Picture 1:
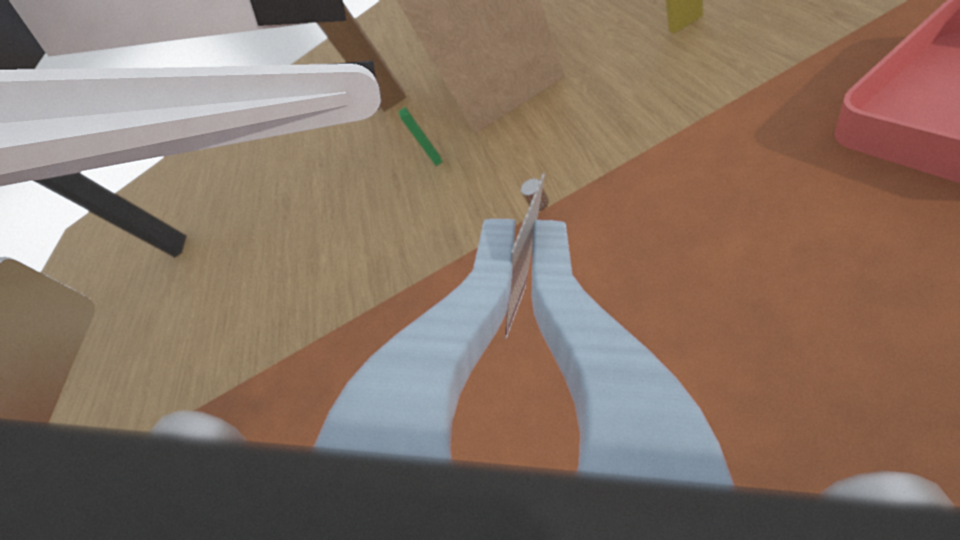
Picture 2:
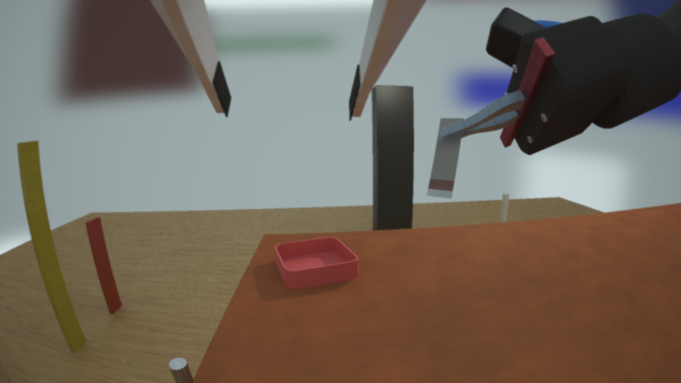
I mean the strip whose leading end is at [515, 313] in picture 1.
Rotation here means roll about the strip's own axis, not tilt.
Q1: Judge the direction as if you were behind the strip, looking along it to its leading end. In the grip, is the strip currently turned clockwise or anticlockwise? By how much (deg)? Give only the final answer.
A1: clockwise, 17°
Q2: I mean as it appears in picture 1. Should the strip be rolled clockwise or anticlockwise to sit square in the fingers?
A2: anticlockwise
